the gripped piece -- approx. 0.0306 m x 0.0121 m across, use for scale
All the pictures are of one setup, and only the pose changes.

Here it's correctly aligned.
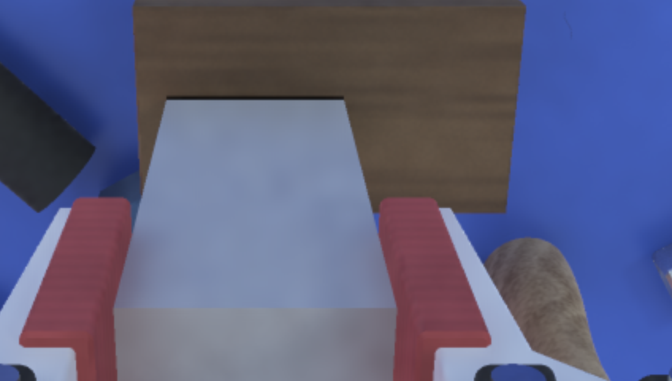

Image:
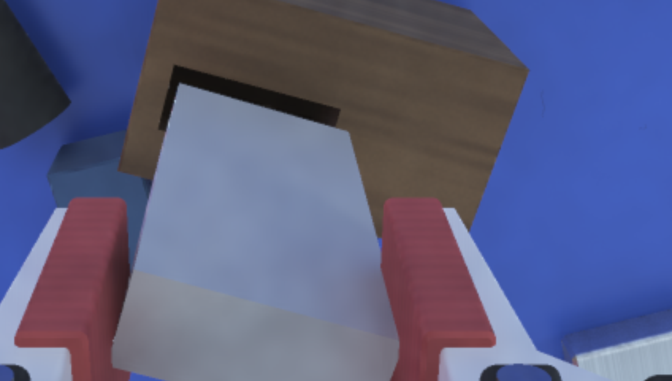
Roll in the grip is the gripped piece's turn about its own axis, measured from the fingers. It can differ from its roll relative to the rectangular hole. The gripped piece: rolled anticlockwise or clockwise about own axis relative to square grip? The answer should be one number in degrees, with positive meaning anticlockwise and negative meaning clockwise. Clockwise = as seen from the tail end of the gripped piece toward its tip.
-17
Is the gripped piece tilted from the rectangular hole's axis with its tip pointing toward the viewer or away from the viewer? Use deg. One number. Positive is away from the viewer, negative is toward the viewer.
0
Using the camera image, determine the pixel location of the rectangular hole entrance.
[249, 119]
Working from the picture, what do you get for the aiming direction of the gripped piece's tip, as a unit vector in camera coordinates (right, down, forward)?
[0.00, -0.38, 0.92]

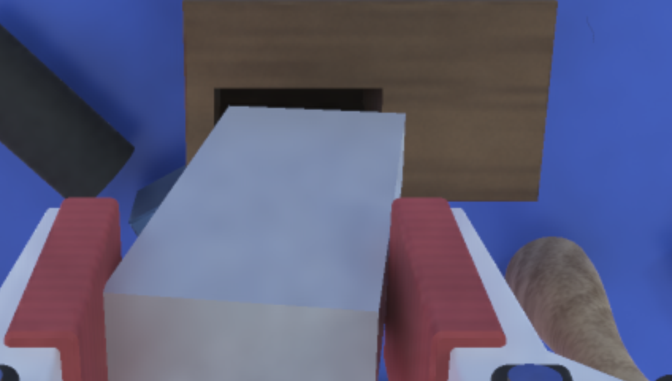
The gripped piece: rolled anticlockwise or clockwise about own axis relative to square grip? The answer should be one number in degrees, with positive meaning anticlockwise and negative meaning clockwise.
0
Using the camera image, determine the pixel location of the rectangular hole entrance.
[297, 120]
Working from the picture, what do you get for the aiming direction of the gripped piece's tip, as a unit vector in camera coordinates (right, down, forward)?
[0.16, -0.37, 0.91]

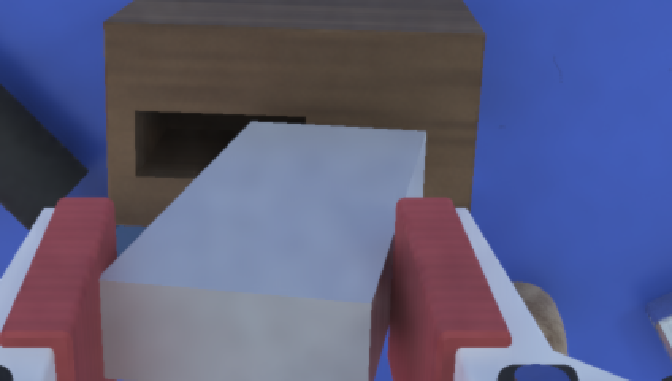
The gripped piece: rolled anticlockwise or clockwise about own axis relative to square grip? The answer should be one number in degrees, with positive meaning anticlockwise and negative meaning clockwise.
0
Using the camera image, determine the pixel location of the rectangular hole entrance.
[219, 147]
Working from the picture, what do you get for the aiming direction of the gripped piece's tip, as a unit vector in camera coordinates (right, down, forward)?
[0.22, -0.32, 0.92]
